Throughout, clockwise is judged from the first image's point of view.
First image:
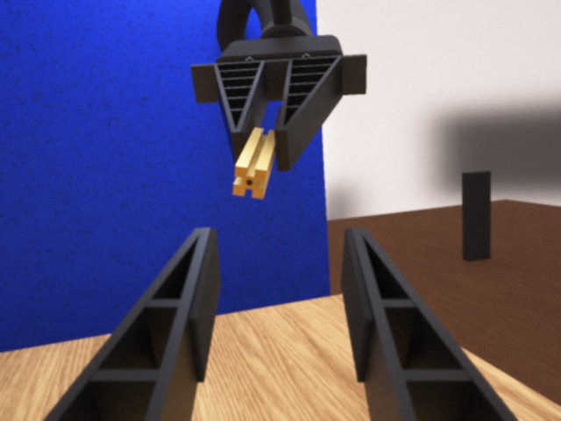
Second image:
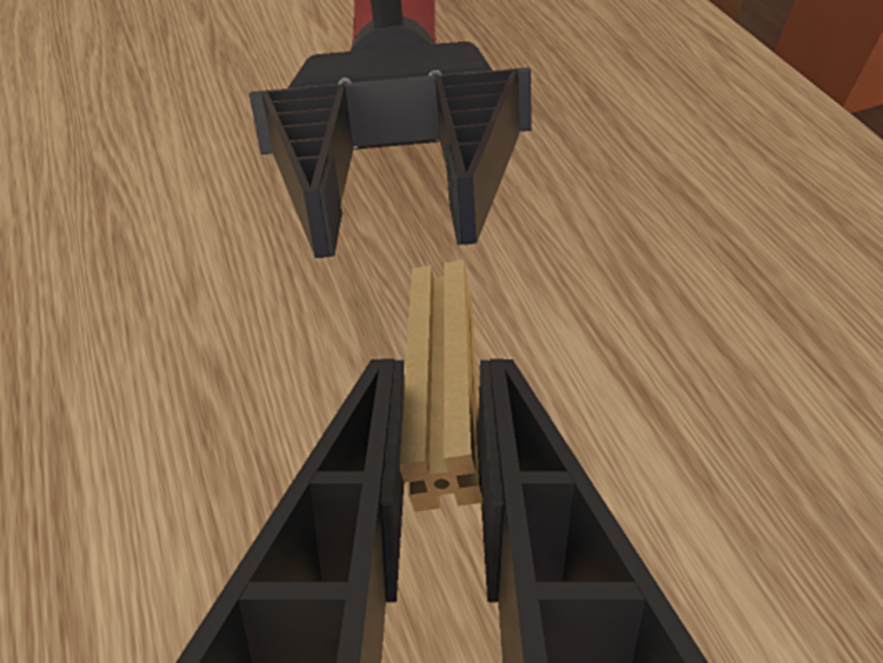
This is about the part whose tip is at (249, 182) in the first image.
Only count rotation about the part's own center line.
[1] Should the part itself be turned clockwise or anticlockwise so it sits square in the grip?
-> anticlockwise

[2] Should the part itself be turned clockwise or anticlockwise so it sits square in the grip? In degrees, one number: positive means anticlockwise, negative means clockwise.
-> 12
